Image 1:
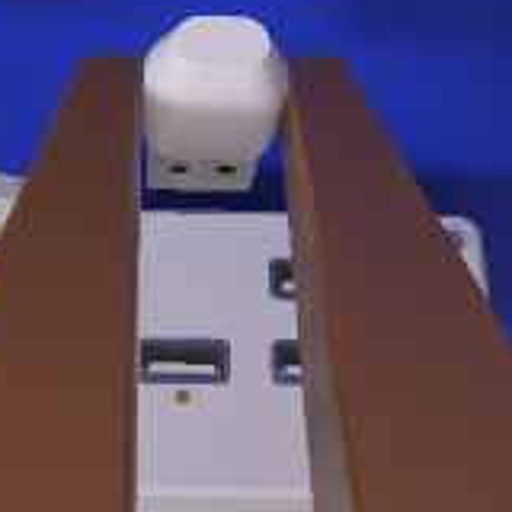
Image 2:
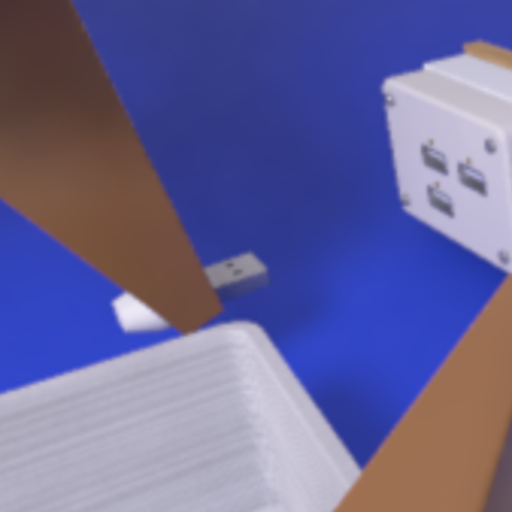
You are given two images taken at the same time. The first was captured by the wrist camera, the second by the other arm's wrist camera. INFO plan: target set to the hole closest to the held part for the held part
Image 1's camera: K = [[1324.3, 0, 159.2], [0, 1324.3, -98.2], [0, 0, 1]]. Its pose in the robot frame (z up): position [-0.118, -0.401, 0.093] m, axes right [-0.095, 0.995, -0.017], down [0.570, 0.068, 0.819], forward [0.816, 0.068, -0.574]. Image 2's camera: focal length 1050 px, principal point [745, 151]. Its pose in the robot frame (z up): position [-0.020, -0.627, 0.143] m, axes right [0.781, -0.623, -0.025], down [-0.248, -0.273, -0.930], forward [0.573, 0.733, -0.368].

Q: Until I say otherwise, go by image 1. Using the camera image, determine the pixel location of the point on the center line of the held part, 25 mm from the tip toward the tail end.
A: [218, 65]
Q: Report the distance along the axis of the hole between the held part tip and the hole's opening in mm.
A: 55.9 mm
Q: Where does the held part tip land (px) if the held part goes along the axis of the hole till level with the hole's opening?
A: [189, 323]
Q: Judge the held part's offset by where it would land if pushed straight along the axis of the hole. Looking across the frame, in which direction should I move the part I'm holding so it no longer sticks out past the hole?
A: To the left.
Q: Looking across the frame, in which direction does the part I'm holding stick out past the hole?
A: To the right.
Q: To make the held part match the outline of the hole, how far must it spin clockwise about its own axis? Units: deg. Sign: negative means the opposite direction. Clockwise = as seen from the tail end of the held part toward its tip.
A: 1.0
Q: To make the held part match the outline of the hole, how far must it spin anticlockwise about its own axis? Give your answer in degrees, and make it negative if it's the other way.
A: -1.0
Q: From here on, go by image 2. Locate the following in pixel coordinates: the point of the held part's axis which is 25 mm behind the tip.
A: [145, 308]
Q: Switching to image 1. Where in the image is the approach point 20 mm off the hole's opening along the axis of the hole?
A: [184, 318]
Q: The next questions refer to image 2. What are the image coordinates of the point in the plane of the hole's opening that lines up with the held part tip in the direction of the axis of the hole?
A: [472, 197]
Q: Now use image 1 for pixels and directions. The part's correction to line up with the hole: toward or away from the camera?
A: Toward
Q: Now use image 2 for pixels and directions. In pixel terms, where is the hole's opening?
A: [472, 179]
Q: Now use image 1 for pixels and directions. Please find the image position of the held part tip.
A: [198, 172]
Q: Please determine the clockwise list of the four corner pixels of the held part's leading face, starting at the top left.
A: [146, 154], [248, 156], [250, 192], [146, 189]
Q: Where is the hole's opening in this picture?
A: [182, 360]
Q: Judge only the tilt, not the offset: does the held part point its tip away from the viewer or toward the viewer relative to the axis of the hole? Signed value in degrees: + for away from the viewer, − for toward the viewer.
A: -1.9
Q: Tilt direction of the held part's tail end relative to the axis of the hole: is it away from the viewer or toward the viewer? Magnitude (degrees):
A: away, 1.9°
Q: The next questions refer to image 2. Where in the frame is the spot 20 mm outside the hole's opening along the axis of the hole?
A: [402, 201]
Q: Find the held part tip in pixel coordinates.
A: [261, 268]
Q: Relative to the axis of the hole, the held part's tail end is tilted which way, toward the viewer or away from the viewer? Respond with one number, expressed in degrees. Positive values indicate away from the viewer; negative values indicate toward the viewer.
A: 3.7
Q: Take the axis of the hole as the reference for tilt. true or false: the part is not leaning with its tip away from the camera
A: true
